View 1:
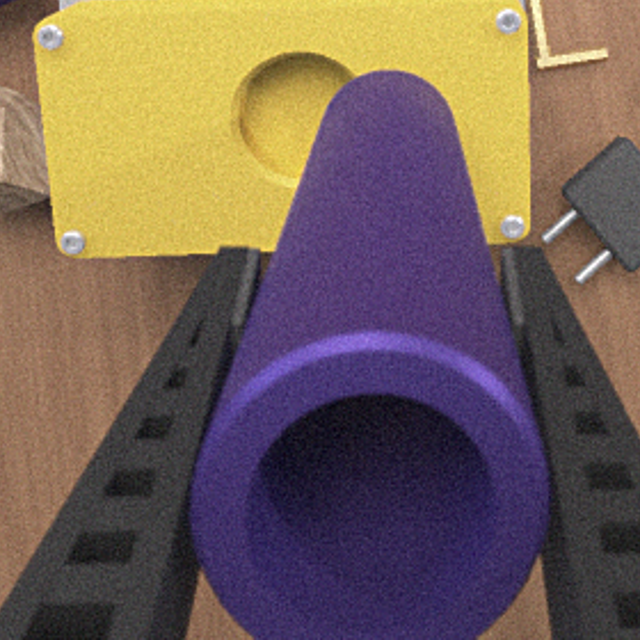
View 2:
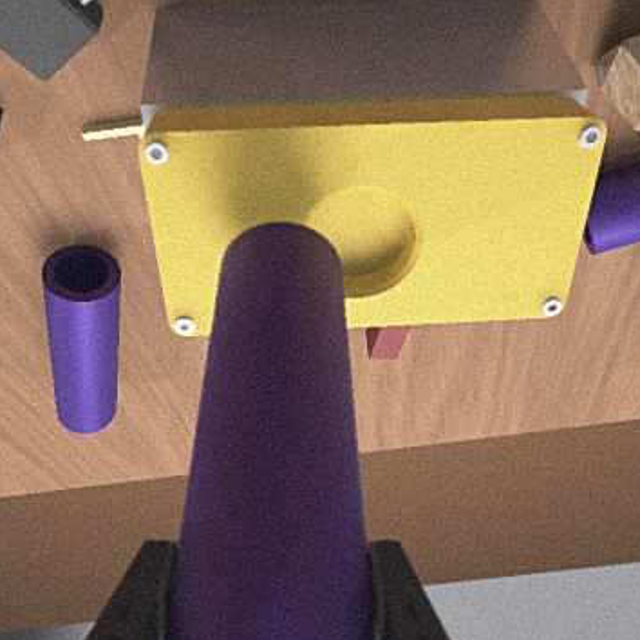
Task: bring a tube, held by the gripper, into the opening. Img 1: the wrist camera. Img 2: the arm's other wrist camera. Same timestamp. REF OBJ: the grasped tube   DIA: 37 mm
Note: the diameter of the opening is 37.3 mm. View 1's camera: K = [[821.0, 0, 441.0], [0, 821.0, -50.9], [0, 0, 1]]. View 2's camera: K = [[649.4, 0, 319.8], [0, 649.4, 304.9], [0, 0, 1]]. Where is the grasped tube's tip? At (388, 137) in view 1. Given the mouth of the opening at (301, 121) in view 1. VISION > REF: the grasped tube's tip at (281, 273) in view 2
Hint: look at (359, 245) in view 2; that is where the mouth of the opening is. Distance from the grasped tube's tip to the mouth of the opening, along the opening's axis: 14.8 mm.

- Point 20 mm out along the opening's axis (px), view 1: (289, 148)
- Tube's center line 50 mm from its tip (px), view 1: (385, 204)
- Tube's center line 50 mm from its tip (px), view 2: (277, 396)
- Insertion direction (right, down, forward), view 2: [-0.07, -0.56, 0.82]
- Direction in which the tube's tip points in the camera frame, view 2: [-0.03, -0.64, 0.77]
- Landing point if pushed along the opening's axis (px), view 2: (280, 249)
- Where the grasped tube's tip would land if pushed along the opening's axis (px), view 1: (391, 117)
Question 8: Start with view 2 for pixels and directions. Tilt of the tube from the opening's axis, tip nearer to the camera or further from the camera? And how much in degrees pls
Nearer, 5.5 degrees
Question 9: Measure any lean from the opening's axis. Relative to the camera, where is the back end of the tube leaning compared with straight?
Away from the camera
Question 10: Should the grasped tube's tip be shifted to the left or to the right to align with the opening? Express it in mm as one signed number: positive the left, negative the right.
-25.4
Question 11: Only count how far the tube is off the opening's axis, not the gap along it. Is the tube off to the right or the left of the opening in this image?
The left
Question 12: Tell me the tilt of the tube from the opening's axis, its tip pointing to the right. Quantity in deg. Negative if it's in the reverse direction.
3.1
